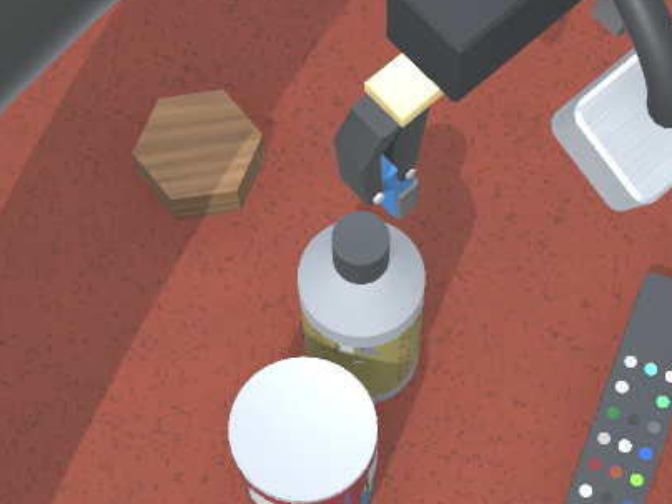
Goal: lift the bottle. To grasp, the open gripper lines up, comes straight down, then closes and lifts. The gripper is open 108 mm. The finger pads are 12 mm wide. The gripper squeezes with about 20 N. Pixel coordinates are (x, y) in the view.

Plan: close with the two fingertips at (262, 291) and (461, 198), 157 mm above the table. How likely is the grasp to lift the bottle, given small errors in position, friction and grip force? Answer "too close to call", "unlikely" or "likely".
likely
